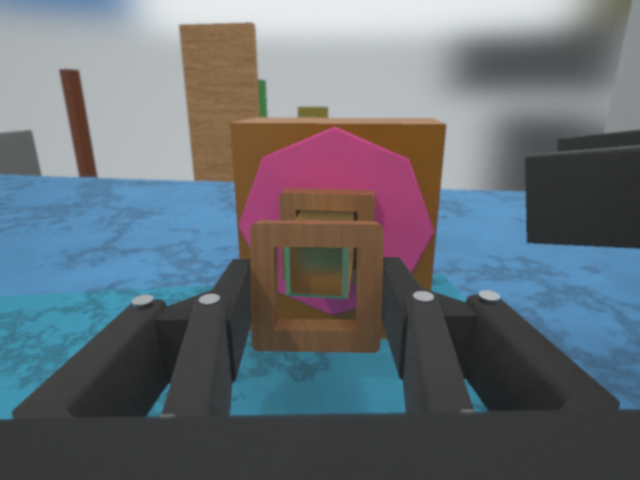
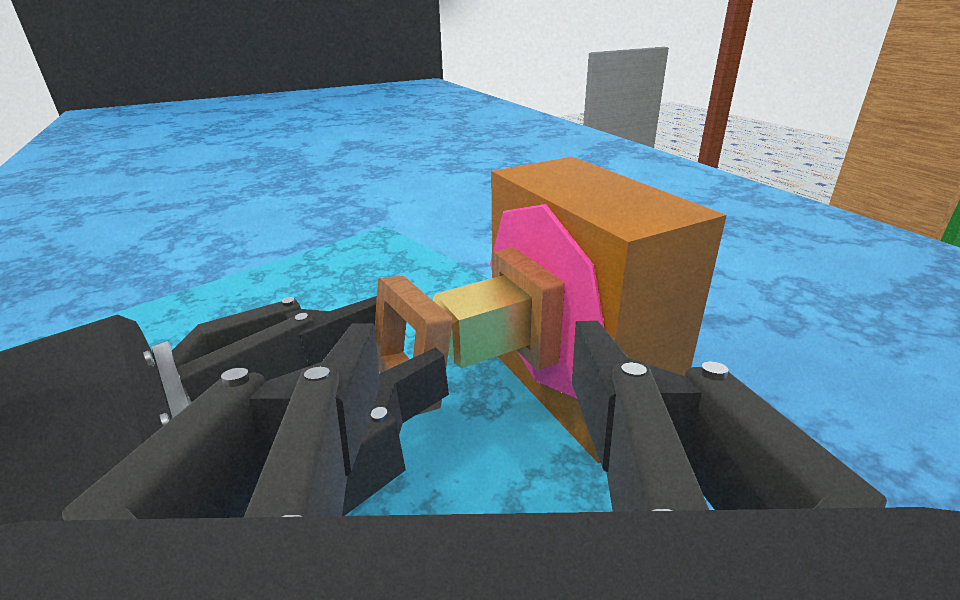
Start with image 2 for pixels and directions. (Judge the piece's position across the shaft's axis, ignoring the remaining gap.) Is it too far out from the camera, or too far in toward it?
Too far in toward the camera, 1.8 mm.
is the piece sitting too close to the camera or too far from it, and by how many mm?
too close to the camera, 1.8 mm
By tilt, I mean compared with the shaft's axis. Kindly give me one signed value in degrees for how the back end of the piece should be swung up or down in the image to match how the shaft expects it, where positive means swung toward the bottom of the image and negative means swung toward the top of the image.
+5.5°
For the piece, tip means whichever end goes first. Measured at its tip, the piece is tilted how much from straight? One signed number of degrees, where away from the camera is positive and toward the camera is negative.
+11.3°
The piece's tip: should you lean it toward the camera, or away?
toward
